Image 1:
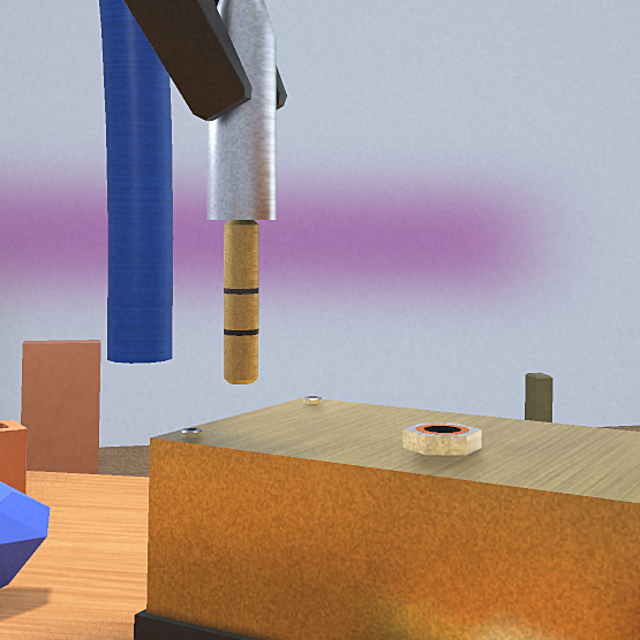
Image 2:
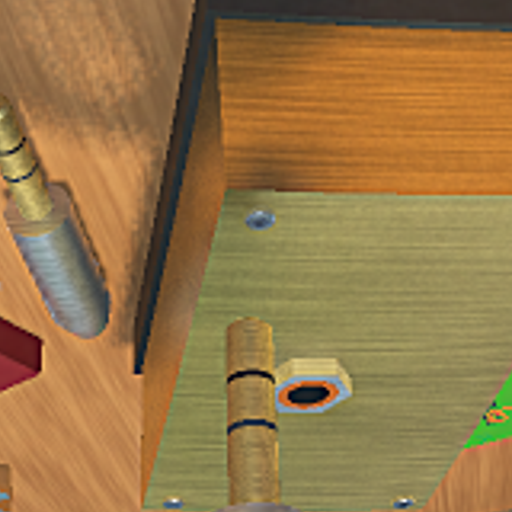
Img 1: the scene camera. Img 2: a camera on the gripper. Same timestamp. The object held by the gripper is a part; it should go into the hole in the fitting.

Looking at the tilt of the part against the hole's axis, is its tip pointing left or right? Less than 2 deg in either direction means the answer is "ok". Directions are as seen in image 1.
ok
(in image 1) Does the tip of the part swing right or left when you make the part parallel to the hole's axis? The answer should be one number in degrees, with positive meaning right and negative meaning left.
-0.8
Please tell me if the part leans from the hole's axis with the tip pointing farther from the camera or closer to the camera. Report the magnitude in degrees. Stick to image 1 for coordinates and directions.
1.0 deg farther
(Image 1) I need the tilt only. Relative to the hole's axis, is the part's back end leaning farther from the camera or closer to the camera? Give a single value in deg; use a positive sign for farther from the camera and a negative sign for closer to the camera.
-1.0
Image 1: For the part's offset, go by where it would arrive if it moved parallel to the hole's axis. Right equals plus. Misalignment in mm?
-37 mm
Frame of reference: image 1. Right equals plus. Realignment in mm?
37 mm
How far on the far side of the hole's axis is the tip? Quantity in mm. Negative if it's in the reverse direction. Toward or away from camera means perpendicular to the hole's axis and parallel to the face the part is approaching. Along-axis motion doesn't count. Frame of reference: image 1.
2
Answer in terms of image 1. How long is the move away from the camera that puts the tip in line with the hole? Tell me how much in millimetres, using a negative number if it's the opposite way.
-2
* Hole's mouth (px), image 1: (442, 429)
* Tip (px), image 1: (241, 382)
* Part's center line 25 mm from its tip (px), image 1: (241, 246)
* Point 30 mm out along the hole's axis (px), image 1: (444, 264)
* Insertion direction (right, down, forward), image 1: [-0.02, 1.00, -0.02]
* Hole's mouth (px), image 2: (308, 394)
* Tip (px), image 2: (248, 325)
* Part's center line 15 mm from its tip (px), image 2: (251, 420)
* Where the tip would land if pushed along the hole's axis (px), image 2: (245, 280)
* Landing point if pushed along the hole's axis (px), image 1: (240, 424)
